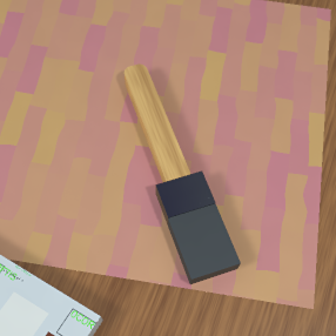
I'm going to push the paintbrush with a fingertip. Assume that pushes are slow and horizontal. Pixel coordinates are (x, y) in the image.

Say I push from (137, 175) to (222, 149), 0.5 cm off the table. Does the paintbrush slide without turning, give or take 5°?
No

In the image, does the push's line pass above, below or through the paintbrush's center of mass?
Above it

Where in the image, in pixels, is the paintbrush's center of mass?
(176, 178)

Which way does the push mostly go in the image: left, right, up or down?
right
